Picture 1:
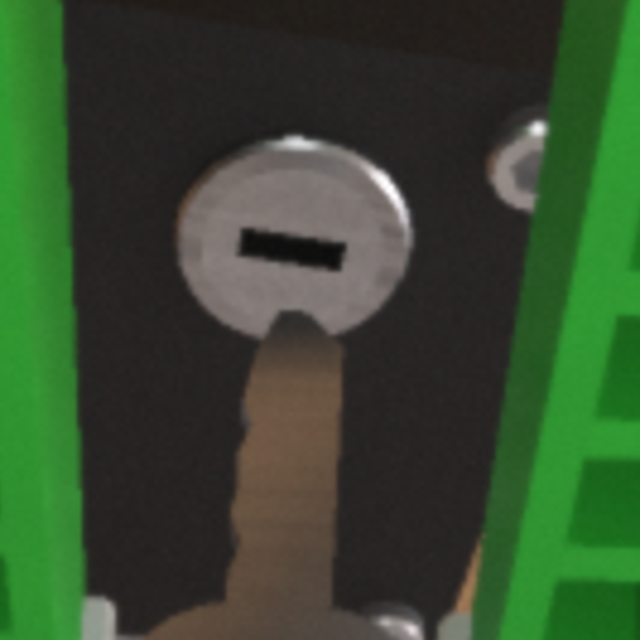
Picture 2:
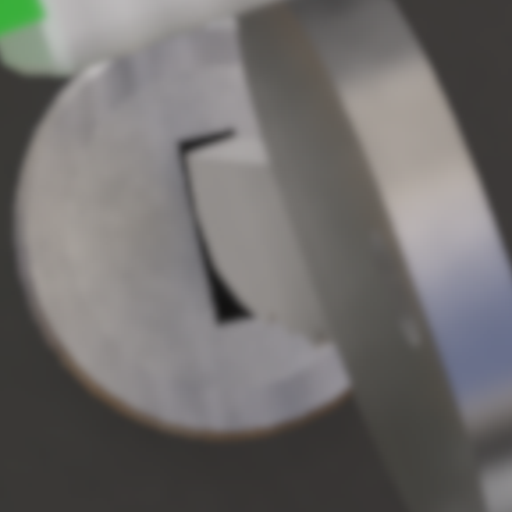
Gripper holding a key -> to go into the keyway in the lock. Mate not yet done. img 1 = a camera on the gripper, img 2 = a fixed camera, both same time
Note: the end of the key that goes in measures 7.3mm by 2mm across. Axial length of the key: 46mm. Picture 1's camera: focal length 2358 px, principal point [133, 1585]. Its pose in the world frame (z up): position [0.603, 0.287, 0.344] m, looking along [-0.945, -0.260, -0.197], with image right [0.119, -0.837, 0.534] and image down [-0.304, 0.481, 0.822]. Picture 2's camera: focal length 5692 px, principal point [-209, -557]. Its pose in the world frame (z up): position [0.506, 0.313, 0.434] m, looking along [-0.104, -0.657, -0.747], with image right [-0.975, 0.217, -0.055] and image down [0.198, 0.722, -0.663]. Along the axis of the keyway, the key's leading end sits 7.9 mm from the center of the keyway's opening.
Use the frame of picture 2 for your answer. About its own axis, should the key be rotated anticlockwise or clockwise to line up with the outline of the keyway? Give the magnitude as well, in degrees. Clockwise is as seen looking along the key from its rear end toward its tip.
8° clockwise
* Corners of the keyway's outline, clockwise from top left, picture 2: [175, 140], [234, 127], [275, 313], [216, 327]
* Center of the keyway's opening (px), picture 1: [291, 249]
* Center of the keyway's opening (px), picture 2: [225, 227]
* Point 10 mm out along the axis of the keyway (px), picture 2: [265, 234]
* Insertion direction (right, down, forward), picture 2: [-0.08, 0.11, 0.99]
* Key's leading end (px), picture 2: [229, 231]
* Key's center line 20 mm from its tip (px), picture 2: [317, 248]
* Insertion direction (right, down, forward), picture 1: [0.07, -0.95, 0.31]
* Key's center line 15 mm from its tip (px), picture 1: [283, 491]
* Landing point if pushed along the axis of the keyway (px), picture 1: [298, 238]
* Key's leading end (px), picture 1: [293, 322]
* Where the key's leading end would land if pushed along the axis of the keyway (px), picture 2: [199, 225]

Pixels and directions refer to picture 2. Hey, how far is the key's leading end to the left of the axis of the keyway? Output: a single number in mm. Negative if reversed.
1.1

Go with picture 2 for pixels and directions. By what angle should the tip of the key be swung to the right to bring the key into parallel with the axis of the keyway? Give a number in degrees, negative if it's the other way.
0
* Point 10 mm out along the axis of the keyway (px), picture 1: [285, 357]

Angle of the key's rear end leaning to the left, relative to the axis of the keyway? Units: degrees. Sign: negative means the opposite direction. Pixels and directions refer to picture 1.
0
